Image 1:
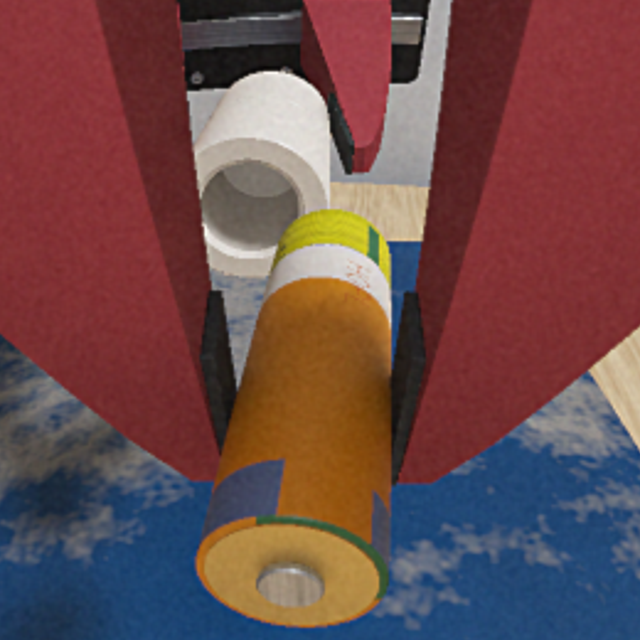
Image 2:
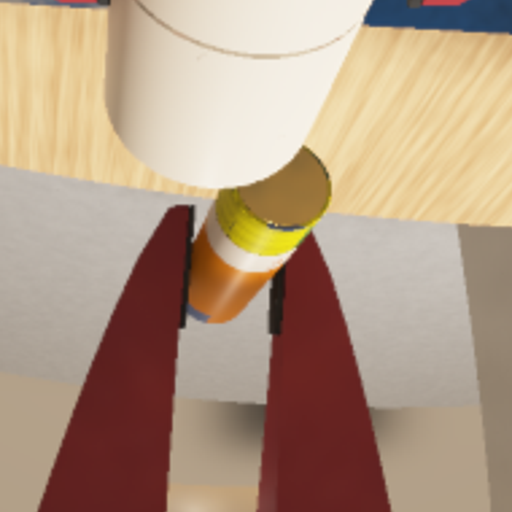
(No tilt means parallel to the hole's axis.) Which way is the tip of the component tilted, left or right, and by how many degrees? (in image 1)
Right, 3 degrees

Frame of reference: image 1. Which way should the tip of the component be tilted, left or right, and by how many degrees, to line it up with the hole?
Left, 3 degrees

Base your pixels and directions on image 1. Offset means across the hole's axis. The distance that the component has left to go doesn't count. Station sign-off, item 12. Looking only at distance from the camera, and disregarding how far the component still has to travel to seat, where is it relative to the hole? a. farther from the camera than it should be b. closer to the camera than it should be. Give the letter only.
b

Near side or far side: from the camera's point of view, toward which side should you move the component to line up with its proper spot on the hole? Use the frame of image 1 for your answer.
Far side

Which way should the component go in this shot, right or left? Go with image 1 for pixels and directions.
It should go left.

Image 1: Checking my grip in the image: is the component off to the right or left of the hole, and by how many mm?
Right, 17.9 mm
